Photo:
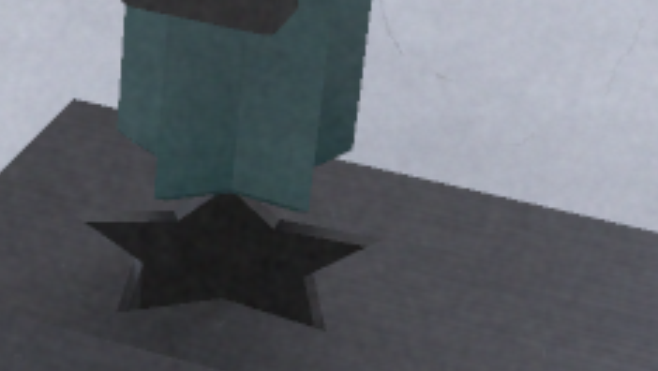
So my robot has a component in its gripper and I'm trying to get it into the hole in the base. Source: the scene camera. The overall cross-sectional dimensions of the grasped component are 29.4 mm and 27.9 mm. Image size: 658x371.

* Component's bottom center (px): (232, 165)
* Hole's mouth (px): (224, 250)
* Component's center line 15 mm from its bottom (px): (243, 54)
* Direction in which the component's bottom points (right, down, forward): [-0.04, 0.87, 0.48]
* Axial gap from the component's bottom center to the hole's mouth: 11.4 mm
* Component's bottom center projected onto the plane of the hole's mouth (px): (225, 245)
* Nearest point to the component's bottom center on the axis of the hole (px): (232, 170)
